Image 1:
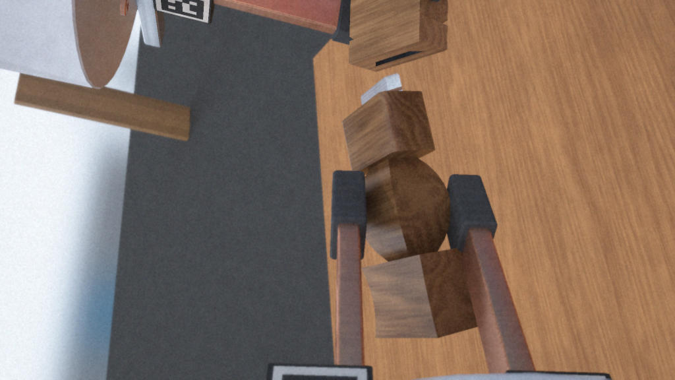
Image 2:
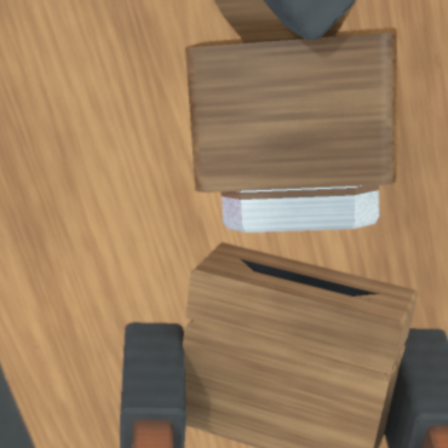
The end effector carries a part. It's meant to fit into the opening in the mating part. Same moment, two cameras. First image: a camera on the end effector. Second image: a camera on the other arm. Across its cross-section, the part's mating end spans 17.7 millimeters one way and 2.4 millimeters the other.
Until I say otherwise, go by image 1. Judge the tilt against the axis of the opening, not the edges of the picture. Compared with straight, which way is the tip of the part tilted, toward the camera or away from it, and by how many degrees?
Away from the camera, 5°

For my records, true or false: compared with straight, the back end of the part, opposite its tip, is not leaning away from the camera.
True

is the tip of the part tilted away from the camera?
yes

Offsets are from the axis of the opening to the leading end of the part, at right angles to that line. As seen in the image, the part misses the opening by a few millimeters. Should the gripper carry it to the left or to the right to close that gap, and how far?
To the right, 5.0 mm

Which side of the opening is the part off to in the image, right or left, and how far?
Left, 5.0 mm

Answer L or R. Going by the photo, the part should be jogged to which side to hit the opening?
R

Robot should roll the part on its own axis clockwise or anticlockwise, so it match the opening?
clockwise

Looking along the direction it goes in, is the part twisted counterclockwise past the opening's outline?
Yes.

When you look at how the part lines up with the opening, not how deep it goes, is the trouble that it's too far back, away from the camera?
No

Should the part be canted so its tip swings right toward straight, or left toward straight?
Right

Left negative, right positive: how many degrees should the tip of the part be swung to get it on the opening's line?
13°

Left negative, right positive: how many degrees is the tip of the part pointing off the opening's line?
-13°
